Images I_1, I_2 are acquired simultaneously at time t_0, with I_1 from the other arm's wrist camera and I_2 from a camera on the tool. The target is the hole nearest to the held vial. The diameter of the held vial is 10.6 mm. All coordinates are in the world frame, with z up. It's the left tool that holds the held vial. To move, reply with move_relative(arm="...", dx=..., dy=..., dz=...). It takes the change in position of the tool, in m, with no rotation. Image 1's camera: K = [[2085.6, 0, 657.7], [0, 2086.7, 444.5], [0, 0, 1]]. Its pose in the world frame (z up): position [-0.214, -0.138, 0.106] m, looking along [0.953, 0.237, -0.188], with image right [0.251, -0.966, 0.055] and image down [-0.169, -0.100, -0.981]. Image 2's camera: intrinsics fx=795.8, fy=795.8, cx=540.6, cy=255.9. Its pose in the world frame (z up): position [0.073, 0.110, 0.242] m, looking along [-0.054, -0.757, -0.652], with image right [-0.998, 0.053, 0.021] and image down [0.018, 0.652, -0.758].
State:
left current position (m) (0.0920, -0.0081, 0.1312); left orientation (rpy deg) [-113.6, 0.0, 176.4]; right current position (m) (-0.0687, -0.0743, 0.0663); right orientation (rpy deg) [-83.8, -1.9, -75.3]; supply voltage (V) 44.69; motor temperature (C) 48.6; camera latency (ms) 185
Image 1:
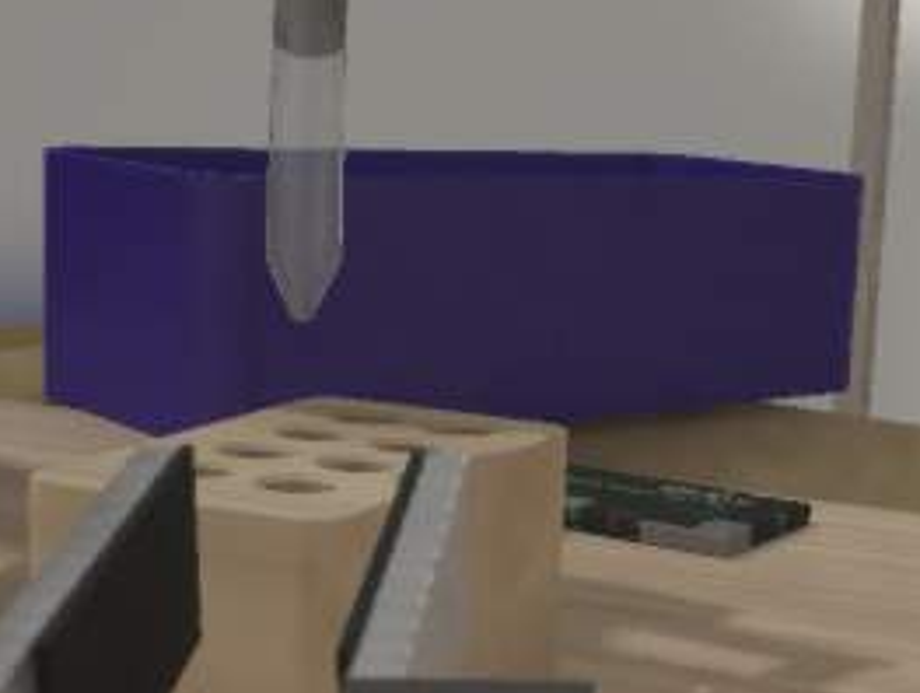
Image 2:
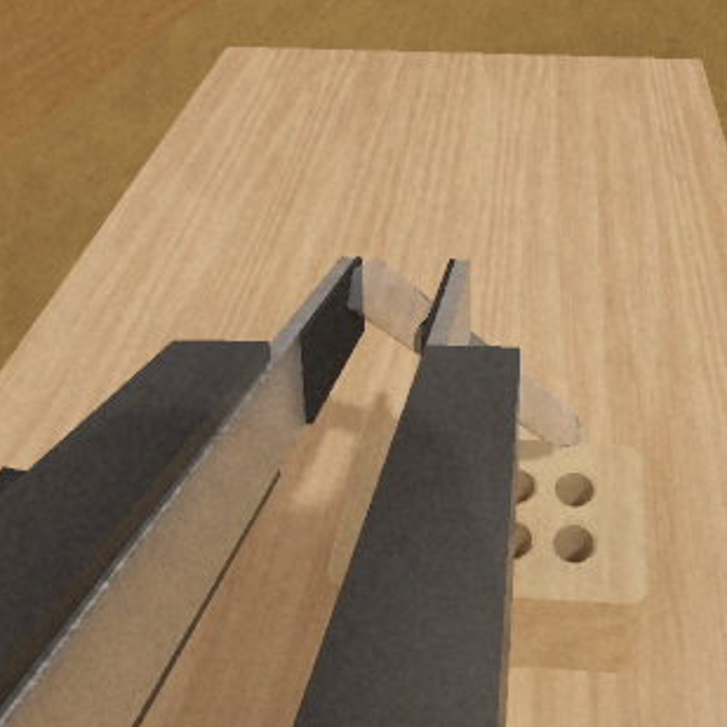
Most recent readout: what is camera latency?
185 ms

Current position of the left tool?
(0.0920, -0.0081, 0.1312)
